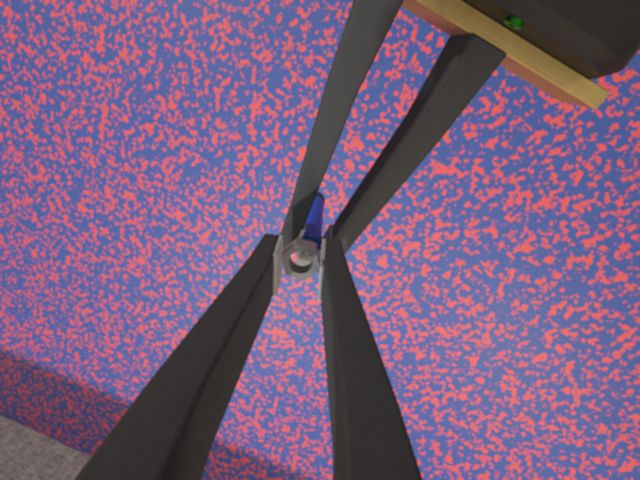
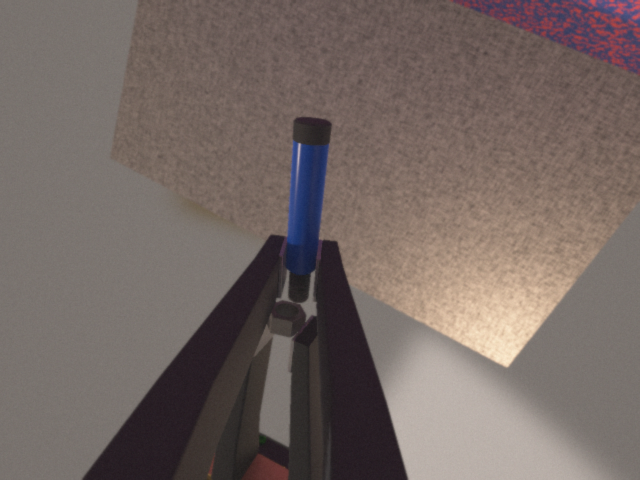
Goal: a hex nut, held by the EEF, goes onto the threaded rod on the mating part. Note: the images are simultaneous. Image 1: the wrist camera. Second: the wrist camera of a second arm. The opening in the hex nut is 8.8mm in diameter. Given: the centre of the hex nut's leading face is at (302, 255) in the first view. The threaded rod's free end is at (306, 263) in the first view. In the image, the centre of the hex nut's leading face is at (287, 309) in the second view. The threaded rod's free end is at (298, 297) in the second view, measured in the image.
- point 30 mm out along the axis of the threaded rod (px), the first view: (298, 314)
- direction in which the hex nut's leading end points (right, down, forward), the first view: [0.03, -0.35, 0.94]
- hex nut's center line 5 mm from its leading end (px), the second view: (285, 321)
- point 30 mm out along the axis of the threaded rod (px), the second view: (293, 356)
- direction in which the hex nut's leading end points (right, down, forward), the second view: [0.16, -0.93, -0.34]
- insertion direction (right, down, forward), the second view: [0.10, -0.88, -0.46]
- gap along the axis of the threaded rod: 2.9 mm
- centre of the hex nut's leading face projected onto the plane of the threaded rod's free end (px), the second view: (287, 303)
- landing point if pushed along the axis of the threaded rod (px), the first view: (302, 251)
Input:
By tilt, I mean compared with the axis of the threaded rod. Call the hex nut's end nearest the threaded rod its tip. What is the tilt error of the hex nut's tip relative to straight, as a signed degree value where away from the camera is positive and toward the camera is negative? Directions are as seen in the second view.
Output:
+8°
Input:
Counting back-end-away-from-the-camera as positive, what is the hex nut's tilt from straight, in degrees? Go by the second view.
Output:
-8 degrees
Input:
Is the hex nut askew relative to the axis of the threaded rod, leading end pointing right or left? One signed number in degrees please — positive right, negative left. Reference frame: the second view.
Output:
4
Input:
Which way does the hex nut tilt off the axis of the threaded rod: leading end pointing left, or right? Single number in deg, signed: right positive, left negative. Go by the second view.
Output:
4
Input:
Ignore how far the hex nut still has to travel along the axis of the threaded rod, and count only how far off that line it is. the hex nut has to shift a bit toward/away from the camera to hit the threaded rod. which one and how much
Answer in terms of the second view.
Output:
away, 4.2 mm
